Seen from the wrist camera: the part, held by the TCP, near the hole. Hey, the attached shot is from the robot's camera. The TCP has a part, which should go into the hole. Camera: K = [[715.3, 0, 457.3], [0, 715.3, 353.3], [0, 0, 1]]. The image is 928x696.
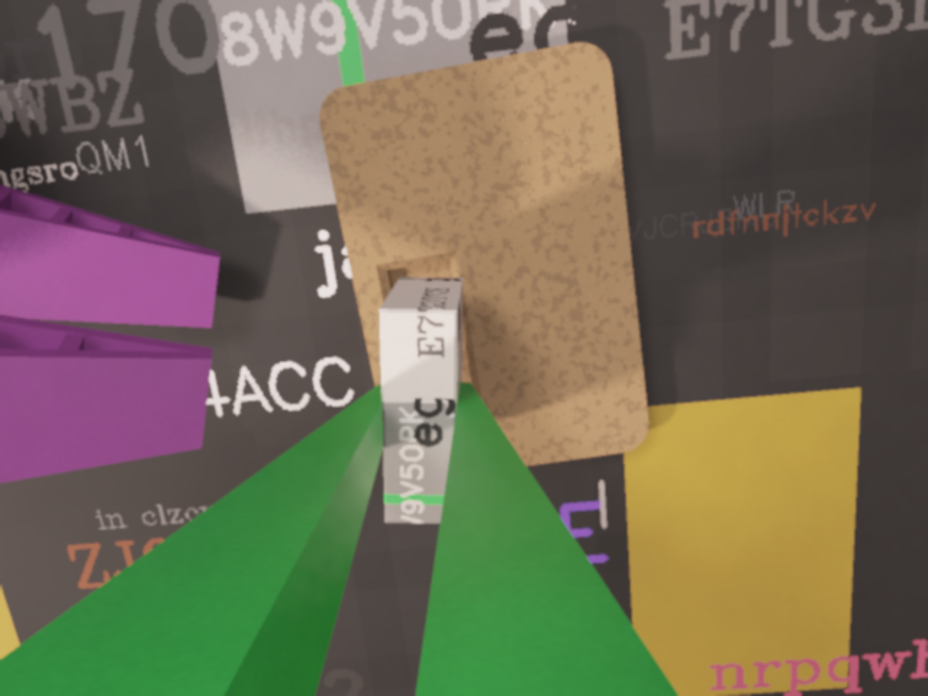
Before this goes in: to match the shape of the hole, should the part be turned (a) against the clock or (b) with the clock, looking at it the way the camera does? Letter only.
a
